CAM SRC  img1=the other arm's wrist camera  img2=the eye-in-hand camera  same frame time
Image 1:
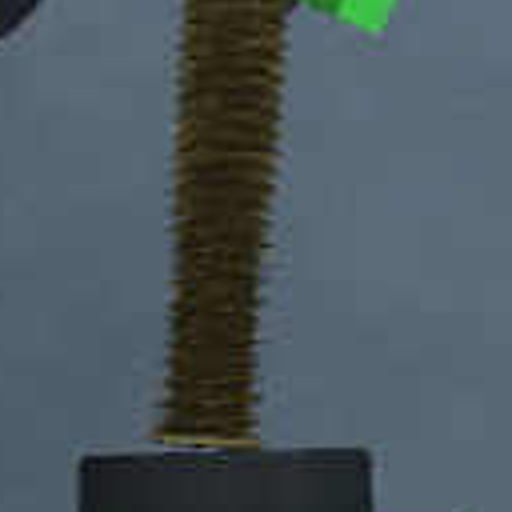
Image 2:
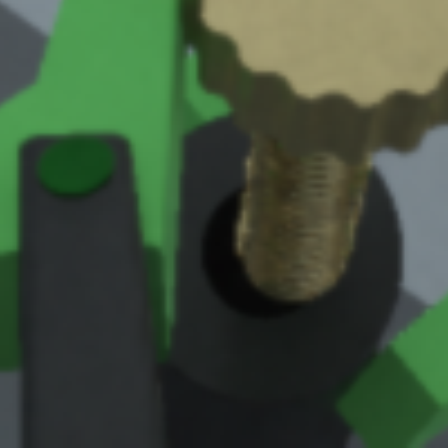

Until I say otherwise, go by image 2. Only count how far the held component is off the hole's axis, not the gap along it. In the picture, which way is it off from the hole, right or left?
right
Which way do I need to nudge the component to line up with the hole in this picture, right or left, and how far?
Left, 2.5 mm
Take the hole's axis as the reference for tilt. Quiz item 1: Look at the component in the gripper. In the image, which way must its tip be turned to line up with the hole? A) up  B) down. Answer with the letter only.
A
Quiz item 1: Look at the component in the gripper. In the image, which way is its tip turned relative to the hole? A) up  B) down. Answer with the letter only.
B
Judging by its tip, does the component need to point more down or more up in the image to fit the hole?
up
